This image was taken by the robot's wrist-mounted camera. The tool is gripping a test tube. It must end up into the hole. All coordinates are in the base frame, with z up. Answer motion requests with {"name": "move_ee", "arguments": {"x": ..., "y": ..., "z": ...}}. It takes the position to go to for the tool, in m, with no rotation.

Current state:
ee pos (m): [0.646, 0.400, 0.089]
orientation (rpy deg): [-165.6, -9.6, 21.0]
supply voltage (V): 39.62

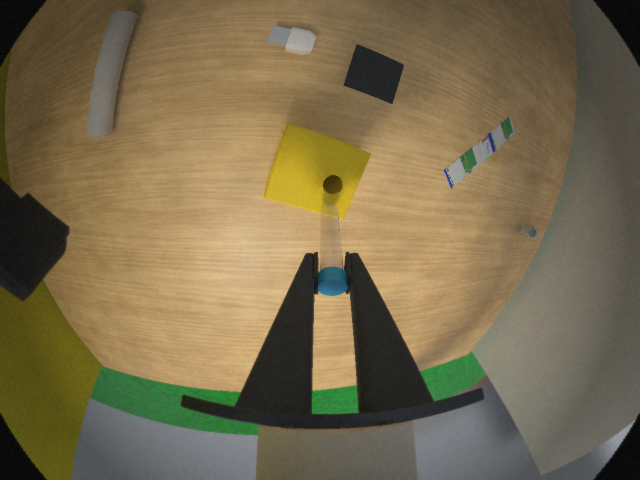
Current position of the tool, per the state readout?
[0.646, 0.400, 0.089]
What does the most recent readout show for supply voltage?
39.62 V
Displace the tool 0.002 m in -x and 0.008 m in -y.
{"name": "move_ee", "arguments": {"x": 0.644, "y": 0.392, "z": 0.089}}
